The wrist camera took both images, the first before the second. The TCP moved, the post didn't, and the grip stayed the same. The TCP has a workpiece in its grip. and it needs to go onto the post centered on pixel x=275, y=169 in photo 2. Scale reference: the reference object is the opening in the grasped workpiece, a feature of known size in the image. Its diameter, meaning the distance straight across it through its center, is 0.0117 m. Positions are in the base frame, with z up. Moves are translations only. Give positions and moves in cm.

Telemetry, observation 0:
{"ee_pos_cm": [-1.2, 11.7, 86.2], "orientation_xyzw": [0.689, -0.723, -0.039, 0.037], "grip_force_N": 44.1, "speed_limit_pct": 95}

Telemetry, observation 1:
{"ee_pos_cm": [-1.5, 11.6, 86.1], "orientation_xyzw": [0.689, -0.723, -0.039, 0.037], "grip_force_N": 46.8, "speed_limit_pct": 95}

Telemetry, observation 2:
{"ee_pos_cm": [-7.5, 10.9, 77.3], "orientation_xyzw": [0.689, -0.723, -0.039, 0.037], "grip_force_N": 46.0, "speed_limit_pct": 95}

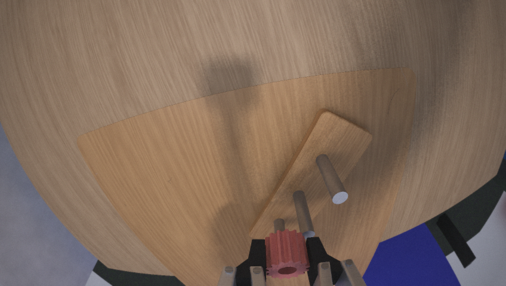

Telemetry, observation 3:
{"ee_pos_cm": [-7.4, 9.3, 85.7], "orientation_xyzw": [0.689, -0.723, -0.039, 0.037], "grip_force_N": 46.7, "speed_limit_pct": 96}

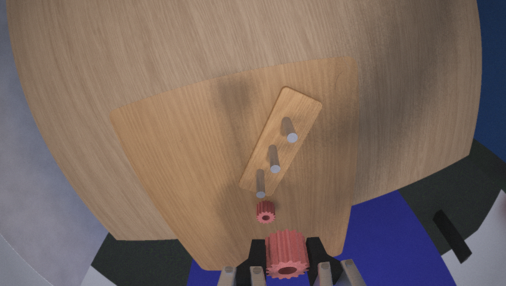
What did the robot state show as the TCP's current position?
[-7.4, 9.3, 85.7]

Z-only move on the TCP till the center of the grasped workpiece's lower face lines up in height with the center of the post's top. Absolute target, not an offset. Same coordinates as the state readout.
[-7.4, 9.3, 77.1]

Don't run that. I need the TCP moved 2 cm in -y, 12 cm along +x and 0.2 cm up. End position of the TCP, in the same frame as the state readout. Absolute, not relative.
[4.6, 7.3, 85.9]
